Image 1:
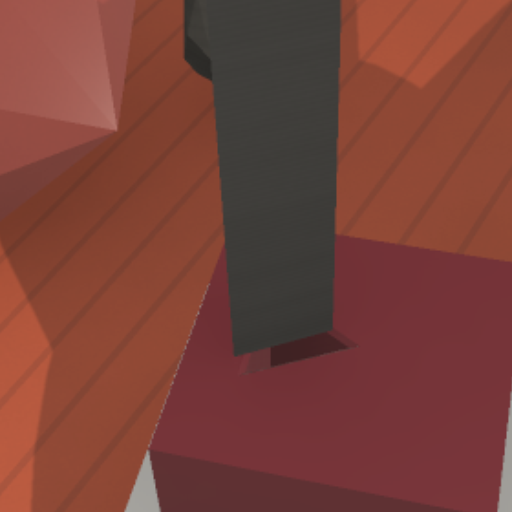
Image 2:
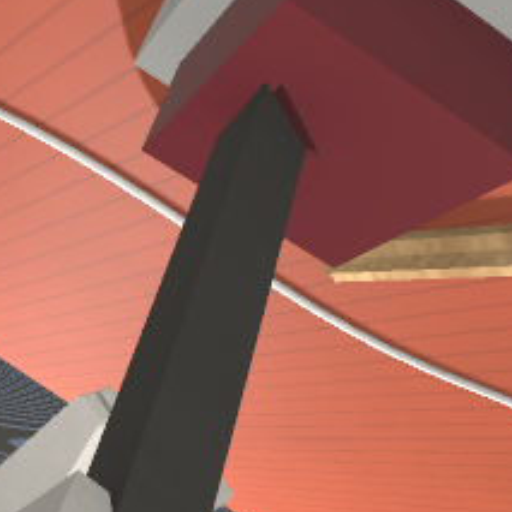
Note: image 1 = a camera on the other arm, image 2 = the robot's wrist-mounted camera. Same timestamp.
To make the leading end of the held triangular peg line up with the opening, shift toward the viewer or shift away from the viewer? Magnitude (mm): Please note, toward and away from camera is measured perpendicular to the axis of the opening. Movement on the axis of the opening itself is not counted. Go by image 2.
Away, 1 mm
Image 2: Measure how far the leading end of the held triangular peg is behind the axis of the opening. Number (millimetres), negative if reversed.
-1
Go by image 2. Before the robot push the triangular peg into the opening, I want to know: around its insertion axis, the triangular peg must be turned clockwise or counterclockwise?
Clockwise
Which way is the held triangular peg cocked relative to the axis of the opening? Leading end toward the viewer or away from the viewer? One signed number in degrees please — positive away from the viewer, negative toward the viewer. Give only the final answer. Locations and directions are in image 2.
6
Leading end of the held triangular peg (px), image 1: [273, 323]
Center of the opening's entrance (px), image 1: [288, 333]
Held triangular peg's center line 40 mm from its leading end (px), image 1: [263, 35]
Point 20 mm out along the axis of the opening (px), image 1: [289, 222]
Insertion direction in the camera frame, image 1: [0.02, 0.59, 0.81]
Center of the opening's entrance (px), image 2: [274, 127]
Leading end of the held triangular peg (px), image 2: [262, 124]
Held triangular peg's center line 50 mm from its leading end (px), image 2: [162, 426]
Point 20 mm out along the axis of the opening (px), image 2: [241, 232]
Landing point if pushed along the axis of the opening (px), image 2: [263, 118]
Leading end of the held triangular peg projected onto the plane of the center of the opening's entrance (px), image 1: [273, 329]
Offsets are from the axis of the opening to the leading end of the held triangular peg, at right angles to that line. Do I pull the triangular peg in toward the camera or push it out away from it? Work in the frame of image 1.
Pull it in toward the camera, 1 mm.
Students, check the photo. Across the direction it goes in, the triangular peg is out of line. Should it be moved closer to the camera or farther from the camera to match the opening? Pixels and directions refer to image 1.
Closer
